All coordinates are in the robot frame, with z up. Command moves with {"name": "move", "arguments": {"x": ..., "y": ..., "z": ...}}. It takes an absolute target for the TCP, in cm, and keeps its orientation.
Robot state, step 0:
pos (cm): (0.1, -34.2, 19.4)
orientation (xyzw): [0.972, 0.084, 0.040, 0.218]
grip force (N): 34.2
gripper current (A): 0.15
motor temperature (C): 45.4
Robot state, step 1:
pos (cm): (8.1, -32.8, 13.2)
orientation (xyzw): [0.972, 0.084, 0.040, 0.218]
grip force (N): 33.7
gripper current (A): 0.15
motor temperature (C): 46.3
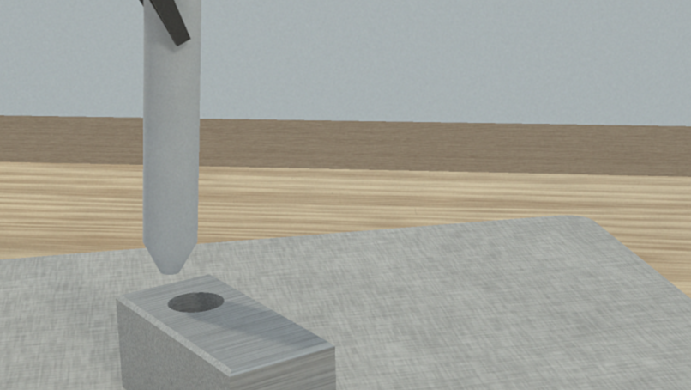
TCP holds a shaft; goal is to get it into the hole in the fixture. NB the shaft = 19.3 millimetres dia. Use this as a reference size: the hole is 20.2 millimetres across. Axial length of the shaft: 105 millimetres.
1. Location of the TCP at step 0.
(0.1, -34.2, 19.4)

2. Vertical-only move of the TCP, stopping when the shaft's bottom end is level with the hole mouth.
{"name": "move", "arguments": {"x": 8.1, "y": -32.8, "z": 12.2}}
